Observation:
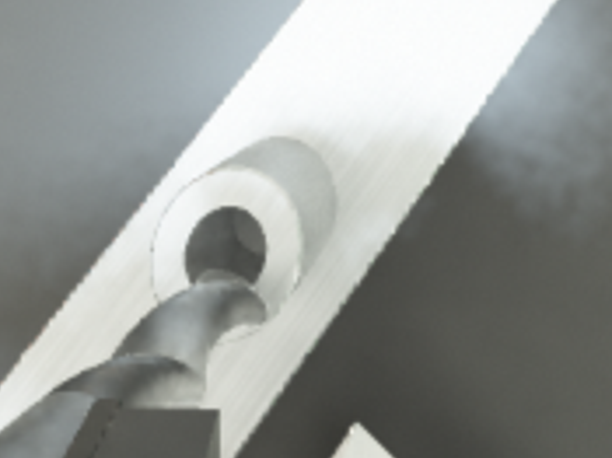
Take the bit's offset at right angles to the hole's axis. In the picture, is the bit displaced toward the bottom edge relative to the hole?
Yes
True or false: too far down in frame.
True
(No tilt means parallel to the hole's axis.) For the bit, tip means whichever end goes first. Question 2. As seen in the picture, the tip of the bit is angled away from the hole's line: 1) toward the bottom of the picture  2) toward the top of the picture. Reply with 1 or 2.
1
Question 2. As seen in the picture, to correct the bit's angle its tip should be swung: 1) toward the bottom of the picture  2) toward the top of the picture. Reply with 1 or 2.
2
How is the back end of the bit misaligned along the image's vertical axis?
Tilted up
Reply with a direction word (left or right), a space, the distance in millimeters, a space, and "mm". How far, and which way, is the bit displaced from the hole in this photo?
right 1.9 mm
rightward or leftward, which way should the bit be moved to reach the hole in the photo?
leftward
